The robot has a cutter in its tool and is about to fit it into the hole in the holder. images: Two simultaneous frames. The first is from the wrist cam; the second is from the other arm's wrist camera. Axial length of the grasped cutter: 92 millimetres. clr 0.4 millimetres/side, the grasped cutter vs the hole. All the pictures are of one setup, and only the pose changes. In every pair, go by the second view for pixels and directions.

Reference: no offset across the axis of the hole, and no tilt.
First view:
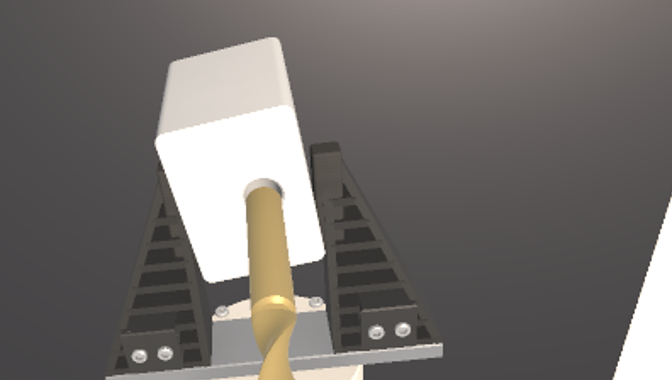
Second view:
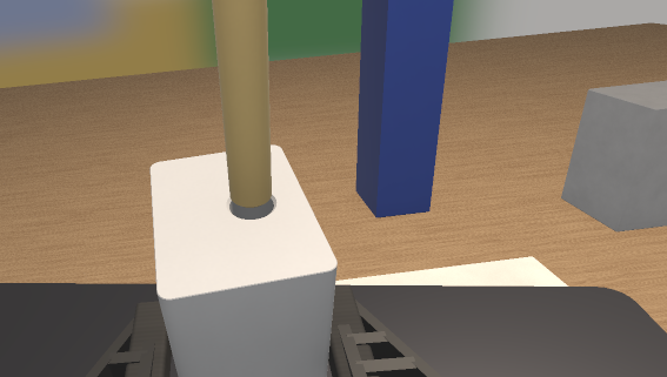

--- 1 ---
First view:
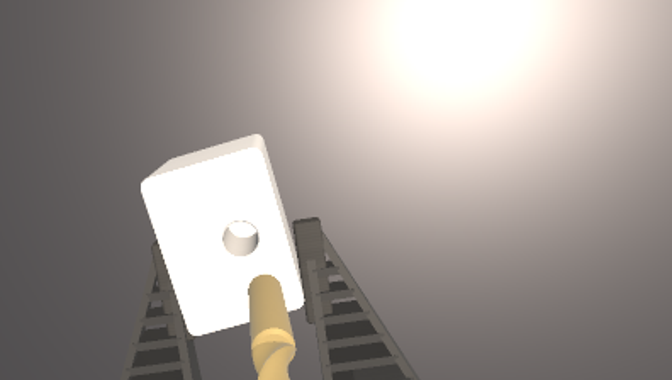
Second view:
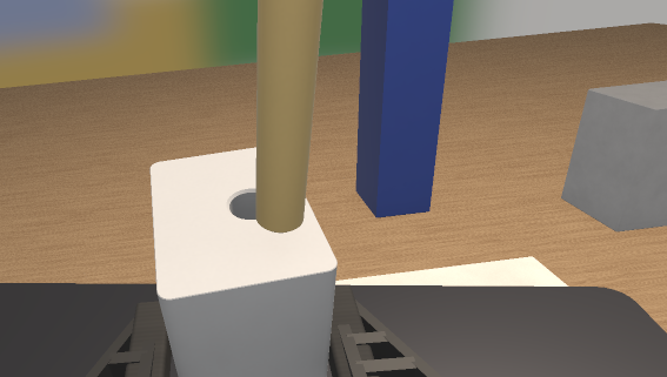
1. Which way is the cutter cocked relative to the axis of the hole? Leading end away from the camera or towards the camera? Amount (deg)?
0°
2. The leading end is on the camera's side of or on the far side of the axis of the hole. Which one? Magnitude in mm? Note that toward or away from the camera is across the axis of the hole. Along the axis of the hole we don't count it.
camera's side, 12.0 mm
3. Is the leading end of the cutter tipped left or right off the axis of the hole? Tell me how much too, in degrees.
left, 3°
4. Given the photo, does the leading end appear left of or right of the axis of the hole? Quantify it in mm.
right, 5.3 mm
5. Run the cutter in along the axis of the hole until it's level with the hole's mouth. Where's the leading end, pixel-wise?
(279, 242)
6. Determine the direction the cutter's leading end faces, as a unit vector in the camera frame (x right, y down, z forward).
[0.02, 0.79, 0.61]
